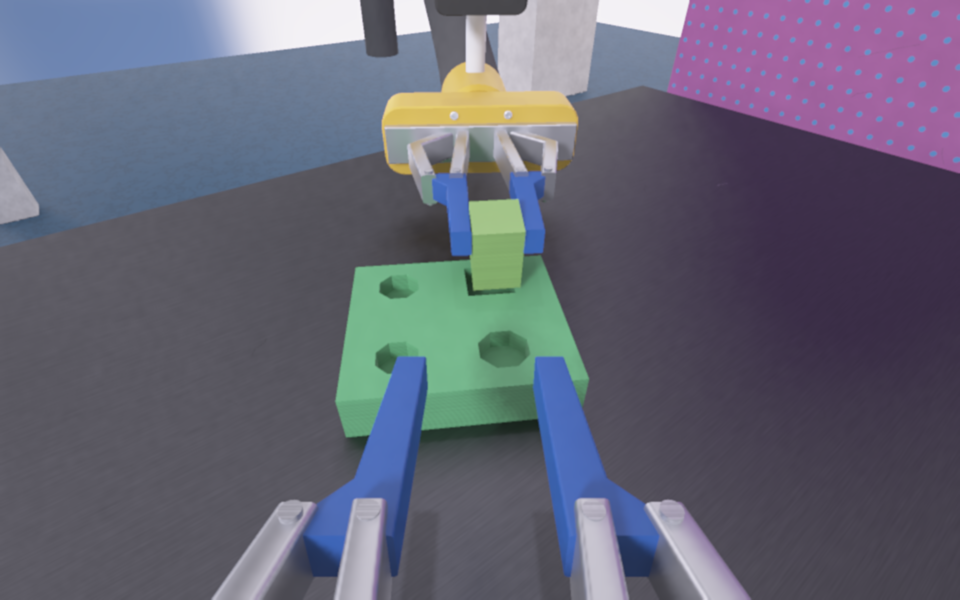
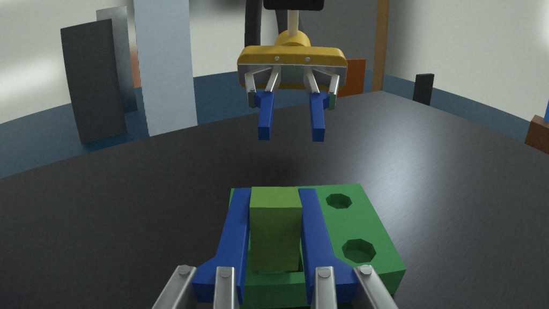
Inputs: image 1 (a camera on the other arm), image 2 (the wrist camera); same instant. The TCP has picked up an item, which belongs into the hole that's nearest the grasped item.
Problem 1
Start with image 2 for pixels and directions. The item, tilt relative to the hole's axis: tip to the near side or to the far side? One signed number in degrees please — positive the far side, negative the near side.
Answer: -10

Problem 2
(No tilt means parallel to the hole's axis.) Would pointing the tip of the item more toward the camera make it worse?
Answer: Yes

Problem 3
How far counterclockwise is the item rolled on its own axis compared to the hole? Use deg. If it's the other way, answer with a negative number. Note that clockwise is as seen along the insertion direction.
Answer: -2

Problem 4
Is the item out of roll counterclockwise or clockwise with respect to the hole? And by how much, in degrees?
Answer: Clockwise, 2 degrees

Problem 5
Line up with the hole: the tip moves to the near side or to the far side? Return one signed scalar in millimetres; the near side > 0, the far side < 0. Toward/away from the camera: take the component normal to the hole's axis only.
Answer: -3.0

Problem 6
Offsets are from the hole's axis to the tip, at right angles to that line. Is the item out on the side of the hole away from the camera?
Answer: No

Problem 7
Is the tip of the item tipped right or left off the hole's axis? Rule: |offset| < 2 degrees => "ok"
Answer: ok

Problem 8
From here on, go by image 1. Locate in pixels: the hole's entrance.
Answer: (488, 280)

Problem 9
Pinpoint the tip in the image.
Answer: (494, 271)

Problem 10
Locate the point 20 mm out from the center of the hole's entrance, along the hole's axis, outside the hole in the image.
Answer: (489, 247)

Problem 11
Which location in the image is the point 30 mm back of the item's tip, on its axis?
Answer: (495, 226)

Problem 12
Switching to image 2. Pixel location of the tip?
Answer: (274, 257)

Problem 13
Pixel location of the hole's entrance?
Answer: (279, 256)

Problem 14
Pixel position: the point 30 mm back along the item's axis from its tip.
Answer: (274, 207)

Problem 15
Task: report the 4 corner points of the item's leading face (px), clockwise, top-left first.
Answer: (253, 244), (293, 244), (297, 270), (251, 270)

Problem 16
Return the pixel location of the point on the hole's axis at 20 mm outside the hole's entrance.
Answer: (280, 230)

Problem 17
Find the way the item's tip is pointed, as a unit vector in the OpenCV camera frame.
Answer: [-0.02, 0.96, 0.28]

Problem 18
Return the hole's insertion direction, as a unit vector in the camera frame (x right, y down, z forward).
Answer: [0.00, 0.89, 0.45]

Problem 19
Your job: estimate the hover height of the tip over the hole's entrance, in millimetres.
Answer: 3.0 mm

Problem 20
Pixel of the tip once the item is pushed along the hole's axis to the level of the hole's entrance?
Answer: (274, 260)

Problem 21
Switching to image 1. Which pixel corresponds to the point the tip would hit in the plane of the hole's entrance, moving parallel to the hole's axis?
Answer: (494, 276)
